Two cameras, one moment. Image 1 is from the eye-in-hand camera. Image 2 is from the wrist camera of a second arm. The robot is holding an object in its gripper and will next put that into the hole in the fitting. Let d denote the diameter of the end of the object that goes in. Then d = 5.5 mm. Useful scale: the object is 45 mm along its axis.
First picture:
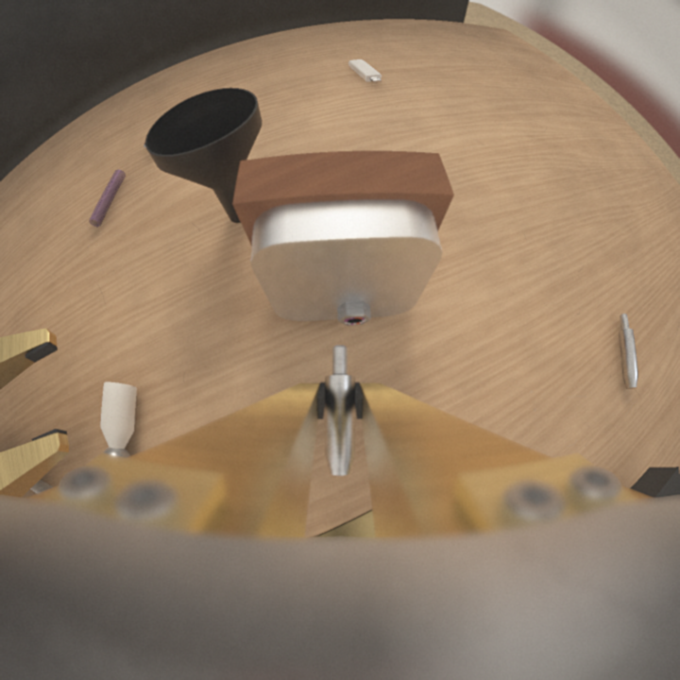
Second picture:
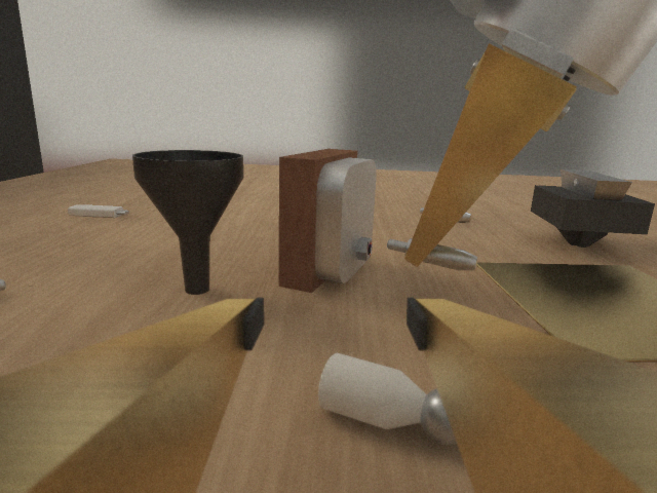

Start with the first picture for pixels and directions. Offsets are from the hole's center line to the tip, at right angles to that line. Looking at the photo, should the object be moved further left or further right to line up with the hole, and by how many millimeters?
Further right, 6.2 mm
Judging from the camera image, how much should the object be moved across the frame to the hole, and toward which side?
6.2 mm toward the right
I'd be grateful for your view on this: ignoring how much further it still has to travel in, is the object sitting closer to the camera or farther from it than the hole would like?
closer
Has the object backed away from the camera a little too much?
No
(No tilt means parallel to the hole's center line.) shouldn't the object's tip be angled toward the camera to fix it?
no
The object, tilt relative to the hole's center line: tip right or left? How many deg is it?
Right, 4 degrees
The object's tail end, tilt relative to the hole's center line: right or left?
Left
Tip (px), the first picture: (339, 346)
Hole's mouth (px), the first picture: (354, 320)
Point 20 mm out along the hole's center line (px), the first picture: (358, 371)
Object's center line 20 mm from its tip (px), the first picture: (339, 402)
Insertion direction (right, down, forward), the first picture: [-0.06, -0.96, 0.28]
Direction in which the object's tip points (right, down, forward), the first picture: [0.00, -0.98, 0.22]
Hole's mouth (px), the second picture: (369, 249)
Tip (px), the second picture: (388, 243)
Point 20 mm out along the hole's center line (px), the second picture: (405, 254)
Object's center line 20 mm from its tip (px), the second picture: (425, 252)
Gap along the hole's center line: 11.7 mm
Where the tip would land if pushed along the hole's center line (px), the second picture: (366, 240)
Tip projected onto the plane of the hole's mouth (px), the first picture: (338, 315)
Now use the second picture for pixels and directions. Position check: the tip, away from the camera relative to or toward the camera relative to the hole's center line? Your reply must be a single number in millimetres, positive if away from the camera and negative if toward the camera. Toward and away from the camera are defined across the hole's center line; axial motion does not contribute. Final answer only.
-8.3
